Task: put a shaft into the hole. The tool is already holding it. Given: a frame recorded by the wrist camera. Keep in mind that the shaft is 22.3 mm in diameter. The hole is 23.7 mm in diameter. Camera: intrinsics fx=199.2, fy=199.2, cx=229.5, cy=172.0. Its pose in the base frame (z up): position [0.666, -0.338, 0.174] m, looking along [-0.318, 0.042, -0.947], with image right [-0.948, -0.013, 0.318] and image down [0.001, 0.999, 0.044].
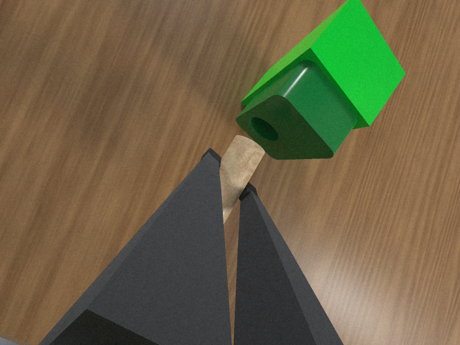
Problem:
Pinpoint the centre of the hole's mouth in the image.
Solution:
(263, 130)

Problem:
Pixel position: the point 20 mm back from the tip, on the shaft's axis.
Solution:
(234, 170)

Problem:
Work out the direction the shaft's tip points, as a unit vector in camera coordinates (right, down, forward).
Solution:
[0.51, -0.85, 0.12]

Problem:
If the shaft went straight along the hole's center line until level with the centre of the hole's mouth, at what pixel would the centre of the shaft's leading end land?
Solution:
(265, 125)

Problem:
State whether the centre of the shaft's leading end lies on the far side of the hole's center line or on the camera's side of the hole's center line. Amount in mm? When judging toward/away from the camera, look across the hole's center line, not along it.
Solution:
7 mm to the camera's side

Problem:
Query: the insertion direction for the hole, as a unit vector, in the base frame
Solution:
[-0.64, -0.77, 0.00]

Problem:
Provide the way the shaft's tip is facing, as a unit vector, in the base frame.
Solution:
[-0.52, -0.85, 0.01]

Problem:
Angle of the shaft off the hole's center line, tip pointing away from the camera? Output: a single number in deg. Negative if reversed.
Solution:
-3

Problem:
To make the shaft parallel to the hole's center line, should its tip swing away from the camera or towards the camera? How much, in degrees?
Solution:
3° away

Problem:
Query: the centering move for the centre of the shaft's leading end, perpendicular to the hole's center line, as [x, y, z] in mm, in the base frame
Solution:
[-2.2, 1.8, -6.4]

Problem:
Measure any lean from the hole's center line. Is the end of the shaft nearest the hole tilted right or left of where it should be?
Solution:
left

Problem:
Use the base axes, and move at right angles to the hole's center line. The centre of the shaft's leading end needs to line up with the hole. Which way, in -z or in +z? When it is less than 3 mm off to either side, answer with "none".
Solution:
-z
